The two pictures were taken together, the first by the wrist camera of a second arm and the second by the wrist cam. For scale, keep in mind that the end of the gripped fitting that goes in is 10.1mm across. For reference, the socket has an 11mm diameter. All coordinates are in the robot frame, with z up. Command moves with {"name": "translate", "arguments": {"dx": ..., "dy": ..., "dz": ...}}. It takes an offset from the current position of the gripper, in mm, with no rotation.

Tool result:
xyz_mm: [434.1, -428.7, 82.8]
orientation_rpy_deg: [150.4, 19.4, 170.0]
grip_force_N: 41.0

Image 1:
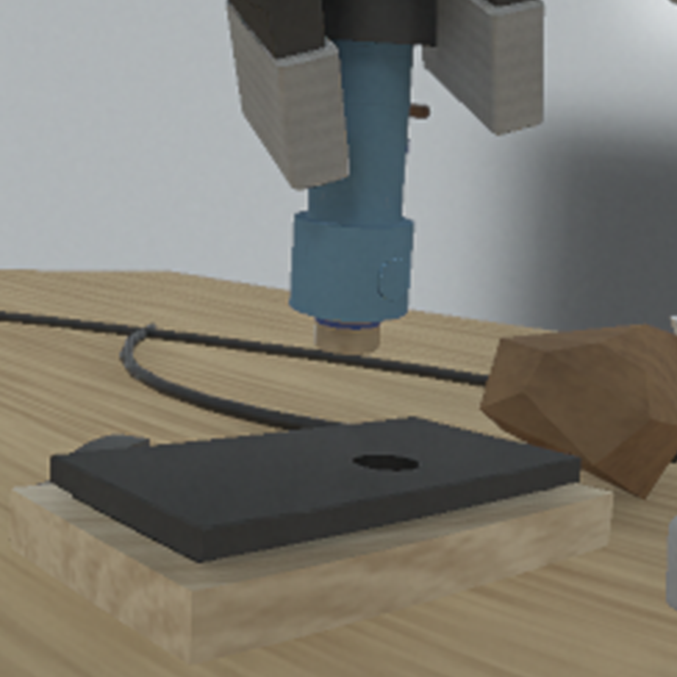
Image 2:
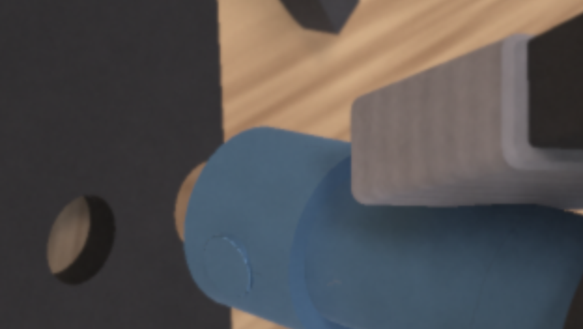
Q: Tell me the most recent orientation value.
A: [150.4, 19.4, 170.0]
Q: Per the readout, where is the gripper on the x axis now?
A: 434.1 mm
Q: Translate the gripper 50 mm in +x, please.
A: {"name": "translate", "arguments": {"dx": 50.0, "dy": 0.0, "dz": 0.0}}
